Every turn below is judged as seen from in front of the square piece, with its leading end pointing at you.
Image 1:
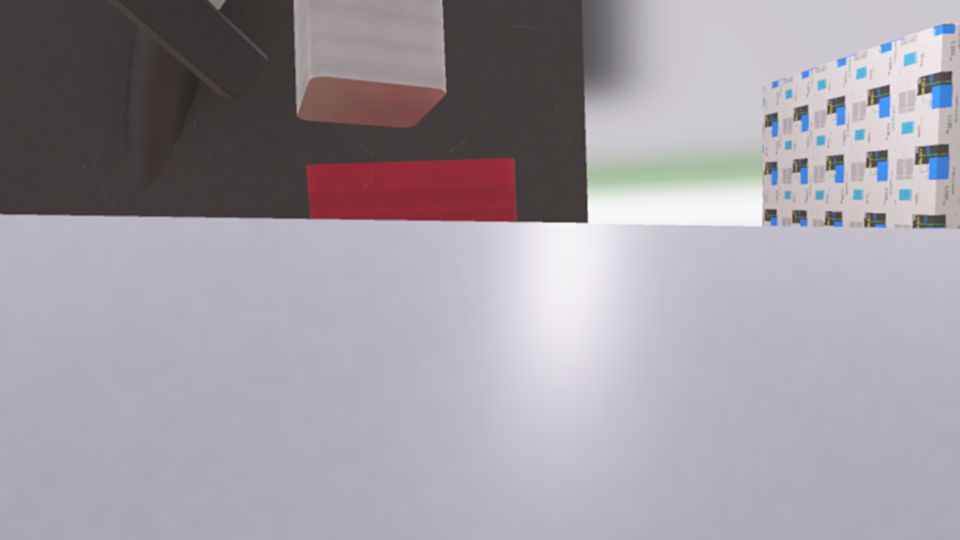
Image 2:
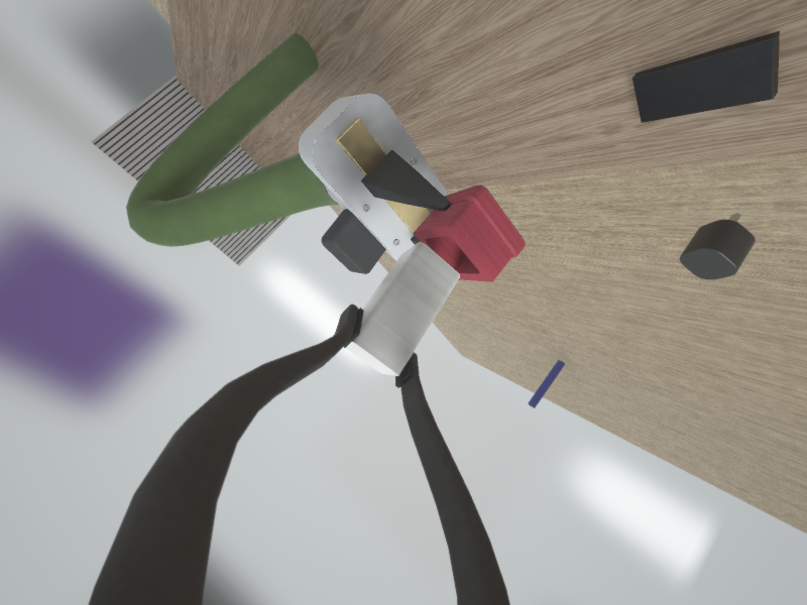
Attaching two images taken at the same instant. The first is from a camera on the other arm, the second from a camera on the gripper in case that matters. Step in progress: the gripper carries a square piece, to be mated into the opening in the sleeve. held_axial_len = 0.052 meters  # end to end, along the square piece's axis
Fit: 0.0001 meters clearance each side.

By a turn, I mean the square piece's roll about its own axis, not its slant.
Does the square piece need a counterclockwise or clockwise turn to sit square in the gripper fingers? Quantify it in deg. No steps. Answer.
Counterclockwise, 5°
